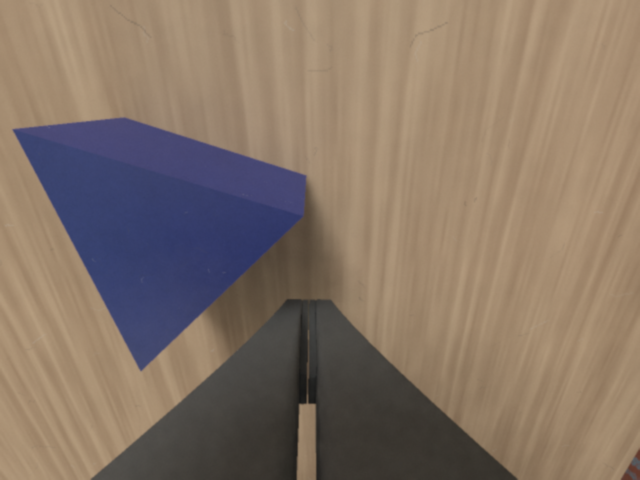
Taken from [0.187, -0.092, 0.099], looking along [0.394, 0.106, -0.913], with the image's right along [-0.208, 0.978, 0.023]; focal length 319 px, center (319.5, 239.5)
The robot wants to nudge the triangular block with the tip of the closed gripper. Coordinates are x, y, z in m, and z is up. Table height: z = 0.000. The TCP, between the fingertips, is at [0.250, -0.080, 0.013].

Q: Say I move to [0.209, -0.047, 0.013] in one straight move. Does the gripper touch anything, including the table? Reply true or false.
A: false
